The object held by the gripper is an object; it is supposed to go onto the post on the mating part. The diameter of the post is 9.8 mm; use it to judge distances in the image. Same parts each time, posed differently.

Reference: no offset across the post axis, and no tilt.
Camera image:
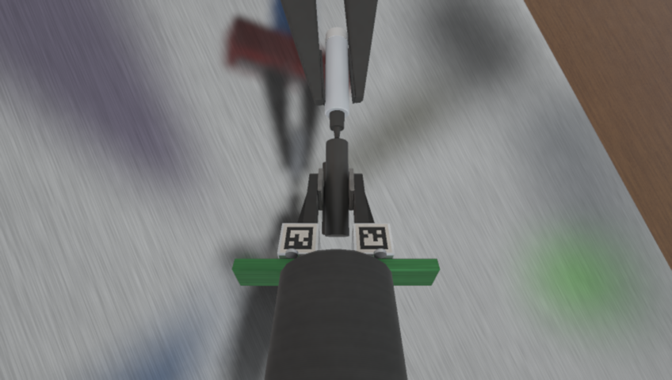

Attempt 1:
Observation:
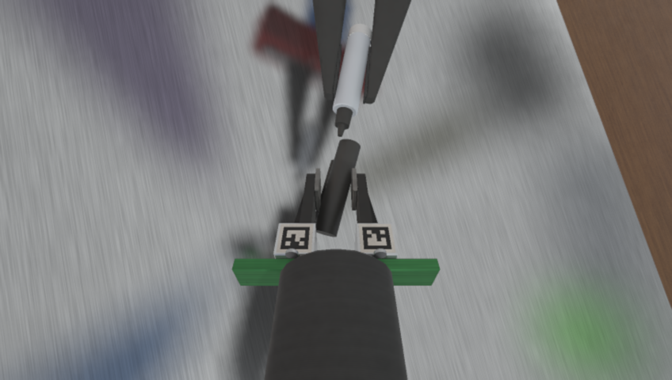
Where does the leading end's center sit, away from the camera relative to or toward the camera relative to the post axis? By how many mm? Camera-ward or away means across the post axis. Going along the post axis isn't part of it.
away, 7.0 mm
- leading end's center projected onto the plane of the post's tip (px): (350, 143)
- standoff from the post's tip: 0.7 mm

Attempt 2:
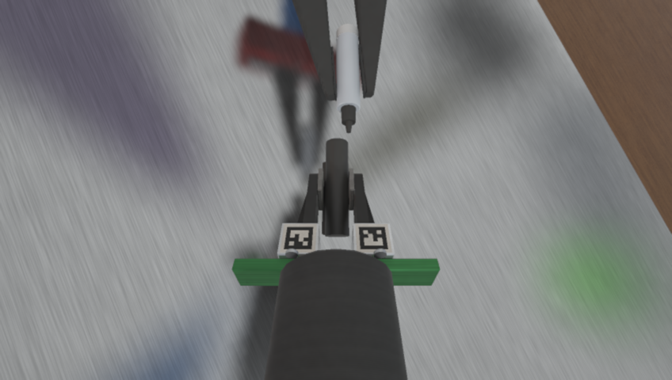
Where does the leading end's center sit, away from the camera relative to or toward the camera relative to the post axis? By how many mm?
toward, 2.9 mm
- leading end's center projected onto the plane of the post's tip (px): (337, 130)
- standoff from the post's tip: 8.3 mm

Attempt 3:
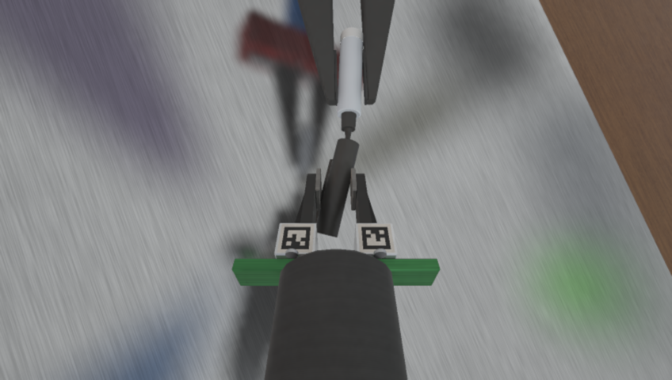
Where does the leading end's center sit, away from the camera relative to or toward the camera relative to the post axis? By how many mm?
toward, 2.4 mm
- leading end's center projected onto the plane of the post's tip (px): (348, 137)
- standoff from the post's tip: 3.3 mm

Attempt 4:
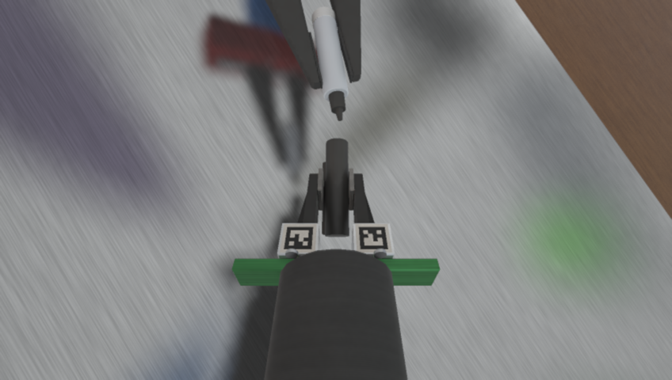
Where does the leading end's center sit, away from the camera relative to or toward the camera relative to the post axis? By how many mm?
away, 7.7 mm
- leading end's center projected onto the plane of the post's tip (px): (334, 127)
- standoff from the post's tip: 10.6 mm

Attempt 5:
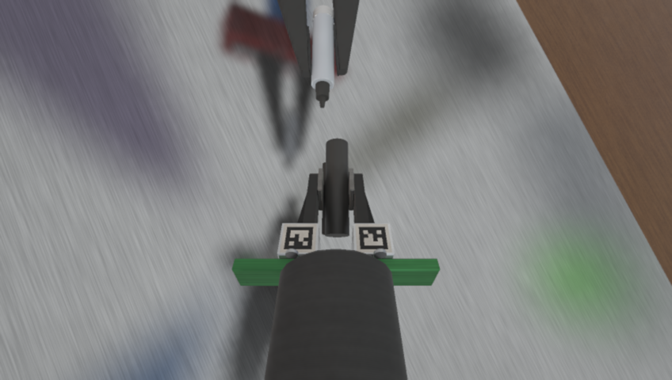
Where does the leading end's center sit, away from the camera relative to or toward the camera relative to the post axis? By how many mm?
toward, 6.1 mm
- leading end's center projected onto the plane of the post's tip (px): (336, 102)
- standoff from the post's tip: 28.5 mm

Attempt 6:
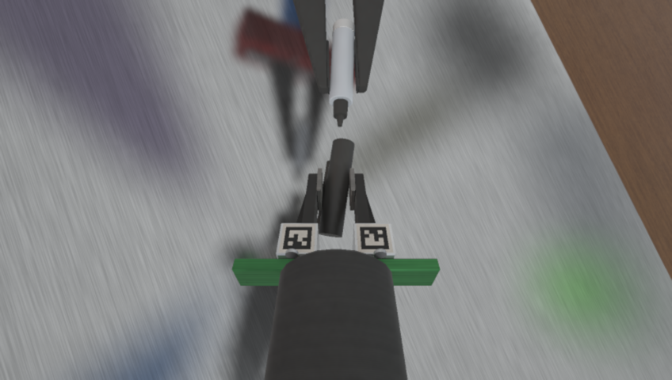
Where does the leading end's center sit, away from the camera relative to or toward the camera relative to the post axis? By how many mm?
toward, 2.1 mm
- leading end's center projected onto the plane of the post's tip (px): (344, 124)
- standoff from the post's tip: 12.5 mm

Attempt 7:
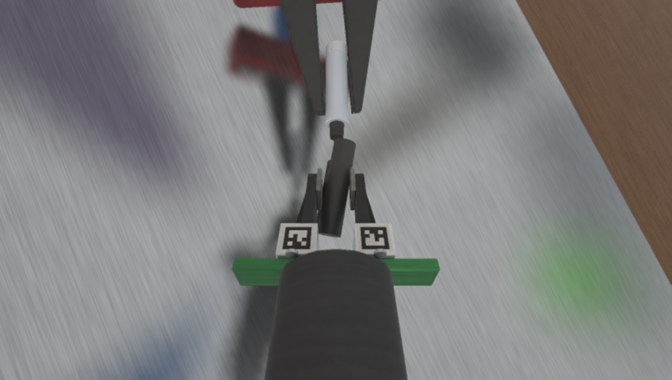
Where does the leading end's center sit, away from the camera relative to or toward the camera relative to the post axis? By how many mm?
toward, 9.1 mm
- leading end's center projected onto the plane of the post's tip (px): (345, 141)
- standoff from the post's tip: 1.2 mm
